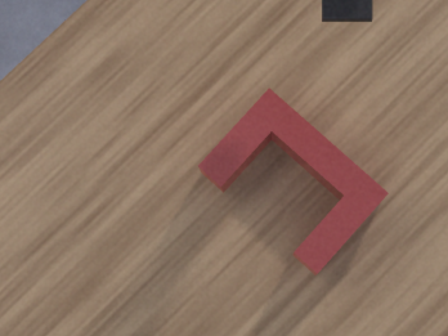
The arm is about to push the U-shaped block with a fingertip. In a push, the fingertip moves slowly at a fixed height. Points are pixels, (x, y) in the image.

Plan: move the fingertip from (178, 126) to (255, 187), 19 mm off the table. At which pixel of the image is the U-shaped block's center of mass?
(300, 174)

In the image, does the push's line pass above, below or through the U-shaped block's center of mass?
Below it

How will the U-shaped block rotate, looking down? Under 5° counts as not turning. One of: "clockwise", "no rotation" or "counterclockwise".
counterclockwise
